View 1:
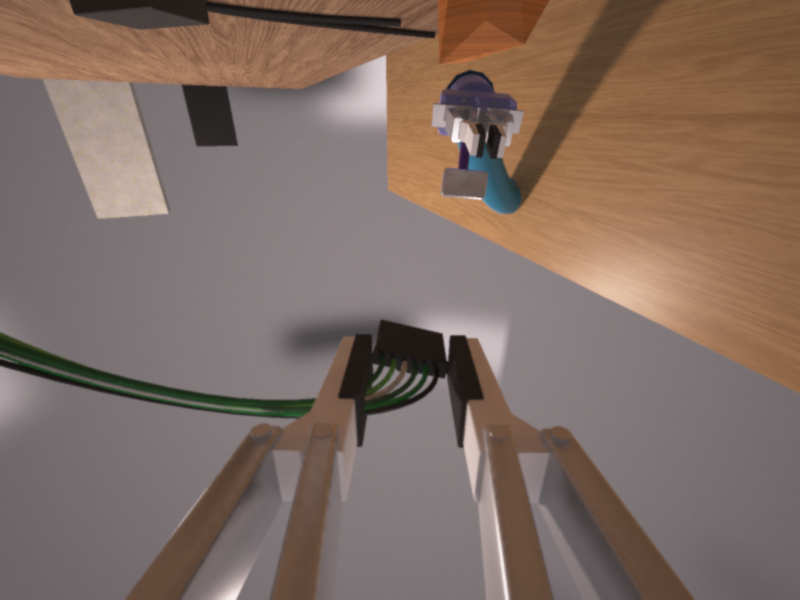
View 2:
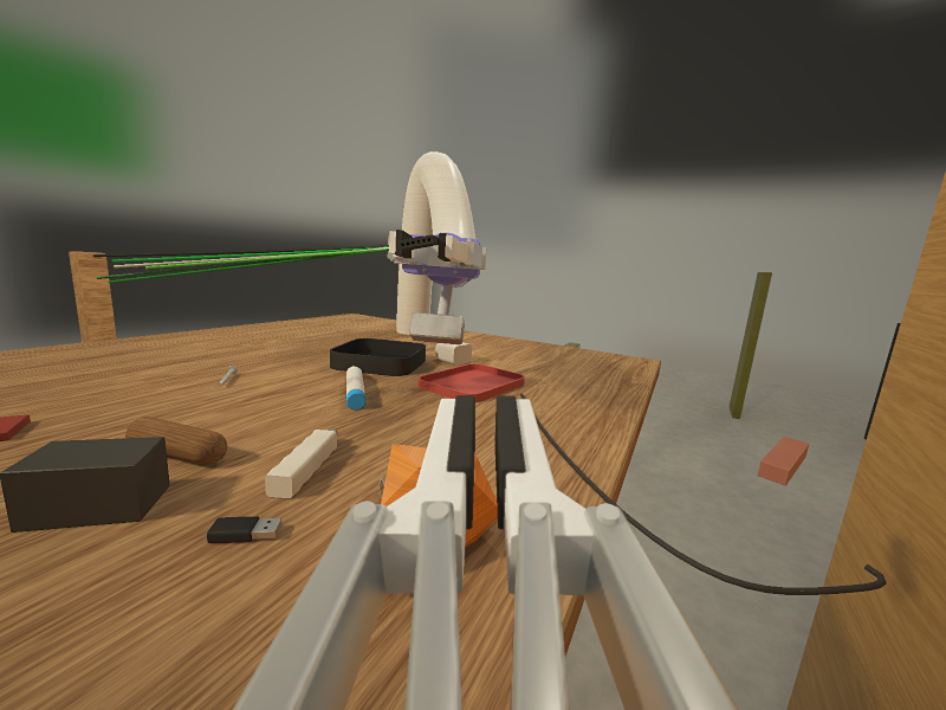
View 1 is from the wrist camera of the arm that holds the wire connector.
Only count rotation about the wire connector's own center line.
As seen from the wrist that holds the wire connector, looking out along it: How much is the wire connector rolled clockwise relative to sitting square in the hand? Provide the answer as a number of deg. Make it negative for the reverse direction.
14
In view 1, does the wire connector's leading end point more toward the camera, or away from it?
away
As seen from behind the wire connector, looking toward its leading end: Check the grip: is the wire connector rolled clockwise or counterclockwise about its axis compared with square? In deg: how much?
clockwise, 14 degrees
